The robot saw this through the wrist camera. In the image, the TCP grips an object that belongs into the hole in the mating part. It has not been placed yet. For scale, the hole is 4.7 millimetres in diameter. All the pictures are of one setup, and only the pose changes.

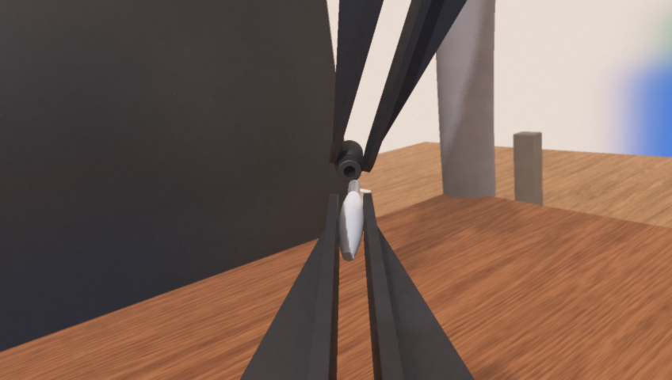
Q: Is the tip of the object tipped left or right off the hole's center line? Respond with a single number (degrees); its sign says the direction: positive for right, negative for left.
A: 4
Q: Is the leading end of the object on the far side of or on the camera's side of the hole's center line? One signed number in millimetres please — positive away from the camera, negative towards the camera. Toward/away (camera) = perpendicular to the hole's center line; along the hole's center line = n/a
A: 0.6
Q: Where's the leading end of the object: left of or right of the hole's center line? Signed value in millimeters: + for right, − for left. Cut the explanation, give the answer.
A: 1.7

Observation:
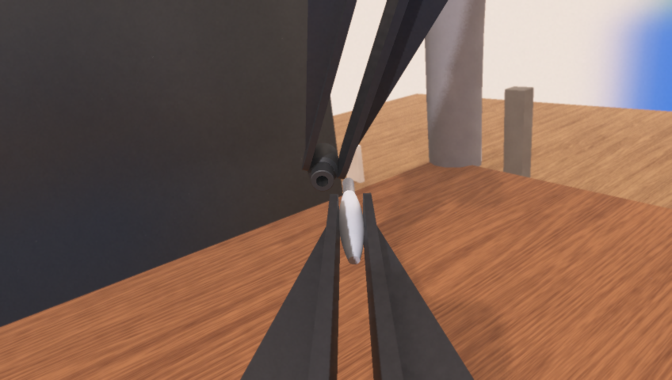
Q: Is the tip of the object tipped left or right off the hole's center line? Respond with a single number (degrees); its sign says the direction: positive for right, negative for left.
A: -1
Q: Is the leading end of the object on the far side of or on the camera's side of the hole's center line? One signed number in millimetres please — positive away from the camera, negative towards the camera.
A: -3.4
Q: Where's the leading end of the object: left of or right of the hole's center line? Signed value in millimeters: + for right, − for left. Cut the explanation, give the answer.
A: 9.6

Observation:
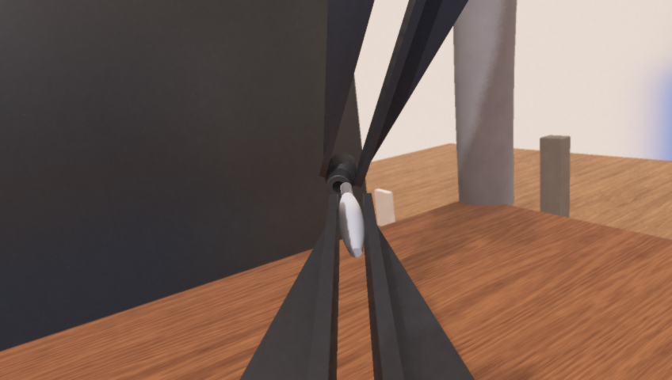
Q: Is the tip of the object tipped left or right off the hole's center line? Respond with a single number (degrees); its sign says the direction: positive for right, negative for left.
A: -9
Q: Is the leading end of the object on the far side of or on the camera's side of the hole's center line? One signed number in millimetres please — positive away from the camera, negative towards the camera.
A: -1.8
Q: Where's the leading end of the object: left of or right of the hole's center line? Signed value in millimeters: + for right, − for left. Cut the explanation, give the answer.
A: 2.6

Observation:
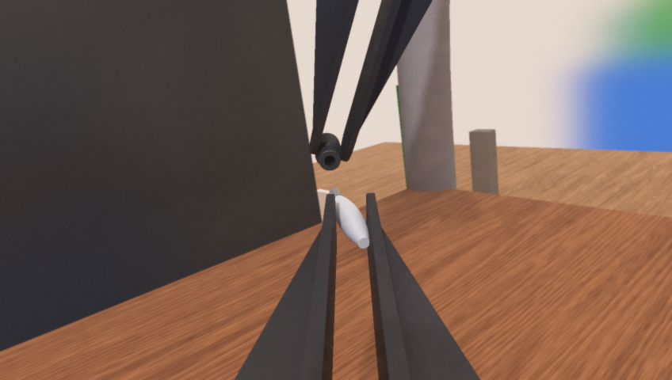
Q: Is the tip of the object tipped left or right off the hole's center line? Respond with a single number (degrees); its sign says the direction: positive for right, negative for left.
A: -9
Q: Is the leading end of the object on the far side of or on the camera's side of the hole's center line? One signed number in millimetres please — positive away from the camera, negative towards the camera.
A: 3.4
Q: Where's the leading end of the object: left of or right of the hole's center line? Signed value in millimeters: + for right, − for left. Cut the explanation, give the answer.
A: -0.6

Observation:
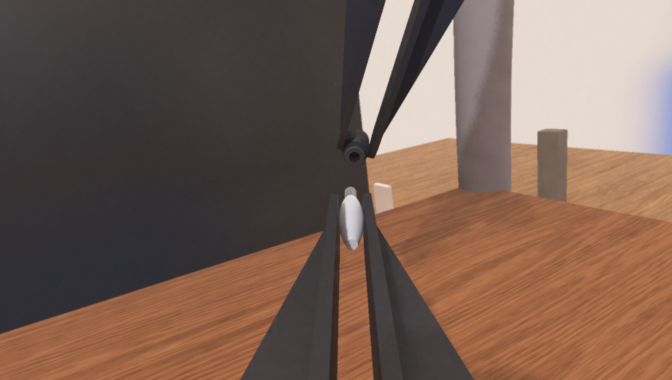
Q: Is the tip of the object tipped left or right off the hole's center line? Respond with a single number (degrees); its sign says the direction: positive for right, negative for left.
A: -3
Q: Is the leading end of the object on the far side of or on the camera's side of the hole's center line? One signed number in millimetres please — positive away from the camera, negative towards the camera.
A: 4.3
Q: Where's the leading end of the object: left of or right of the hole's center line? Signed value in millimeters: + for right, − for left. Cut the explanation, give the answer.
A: -0.1

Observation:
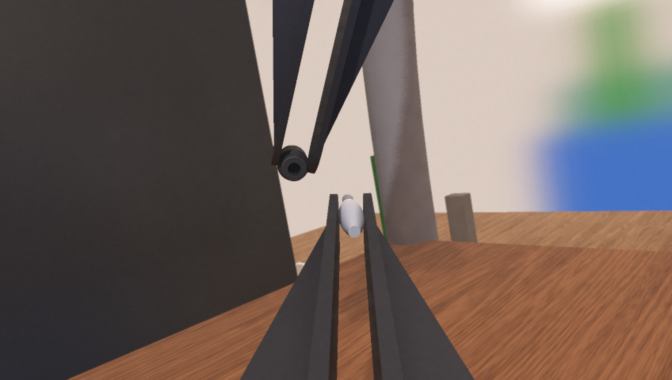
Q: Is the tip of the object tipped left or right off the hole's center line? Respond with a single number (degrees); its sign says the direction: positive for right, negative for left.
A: 6
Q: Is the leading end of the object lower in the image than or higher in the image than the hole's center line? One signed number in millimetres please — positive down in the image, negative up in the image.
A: 11.7
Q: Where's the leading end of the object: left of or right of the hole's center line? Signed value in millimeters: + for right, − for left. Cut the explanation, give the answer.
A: 19.3

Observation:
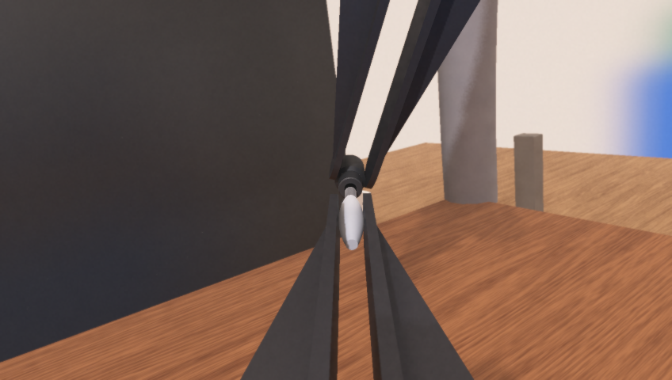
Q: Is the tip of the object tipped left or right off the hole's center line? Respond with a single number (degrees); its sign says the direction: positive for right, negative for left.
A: 0
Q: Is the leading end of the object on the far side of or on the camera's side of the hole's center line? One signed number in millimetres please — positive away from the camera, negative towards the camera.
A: 0.0
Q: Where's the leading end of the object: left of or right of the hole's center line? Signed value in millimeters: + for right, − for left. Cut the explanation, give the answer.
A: 0.0

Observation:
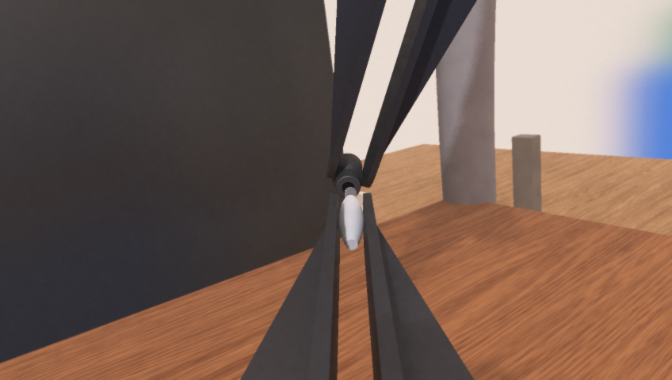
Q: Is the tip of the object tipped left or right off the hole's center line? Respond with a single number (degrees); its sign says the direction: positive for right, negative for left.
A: 0
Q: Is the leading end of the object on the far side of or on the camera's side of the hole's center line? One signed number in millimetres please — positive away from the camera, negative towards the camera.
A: 1.6
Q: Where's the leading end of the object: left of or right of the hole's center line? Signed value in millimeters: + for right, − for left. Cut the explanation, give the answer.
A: 0.8
